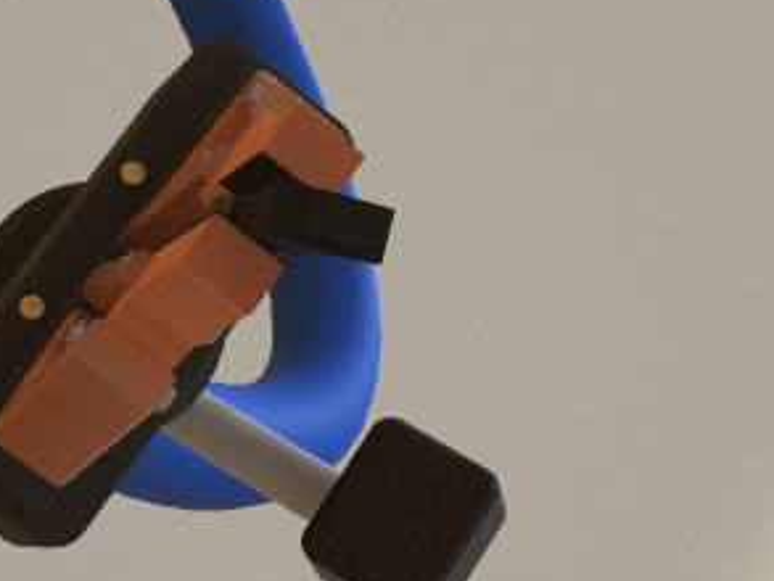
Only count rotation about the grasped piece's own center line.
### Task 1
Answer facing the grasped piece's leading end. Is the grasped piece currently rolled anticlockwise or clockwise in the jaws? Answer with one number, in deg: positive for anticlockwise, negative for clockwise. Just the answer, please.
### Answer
23.5
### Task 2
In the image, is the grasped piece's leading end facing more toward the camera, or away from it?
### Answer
Toward
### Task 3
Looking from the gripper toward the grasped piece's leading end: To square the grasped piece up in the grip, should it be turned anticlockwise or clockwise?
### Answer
Anticlockwise
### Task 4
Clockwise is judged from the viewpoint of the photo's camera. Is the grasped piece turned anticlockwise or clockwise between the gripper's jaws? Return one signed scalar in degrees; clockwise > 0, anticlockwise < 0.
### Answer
-23.5
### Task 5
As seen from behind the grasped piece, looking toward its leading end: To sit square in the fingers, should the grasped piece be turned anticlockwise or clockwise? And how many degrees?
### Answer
Anticlockwise, 23.5°
